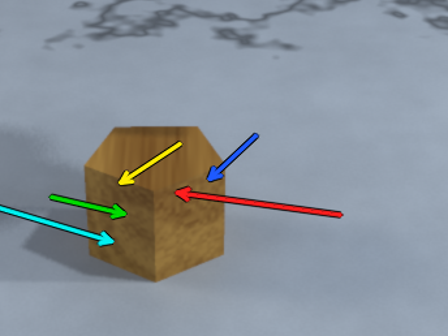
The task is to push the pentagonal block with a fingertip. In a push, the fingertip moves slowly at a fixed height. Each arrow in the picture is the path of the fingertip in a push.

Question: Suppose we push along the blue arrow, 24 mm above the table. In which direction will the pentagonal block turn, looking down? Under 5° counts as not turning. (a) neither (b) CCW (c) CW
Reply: c
